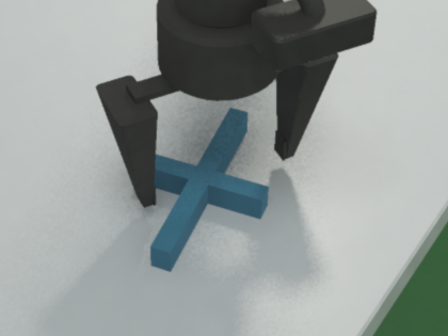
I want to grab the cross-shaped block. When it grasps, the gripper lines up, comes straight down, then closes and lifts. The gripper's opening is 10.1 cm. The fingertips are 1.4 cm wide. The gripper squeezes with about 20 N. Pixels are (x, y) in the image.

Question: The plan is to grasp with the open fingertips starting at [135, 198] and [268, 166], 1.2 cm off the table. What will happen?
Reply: It's held firmly, and lifts cleanly.
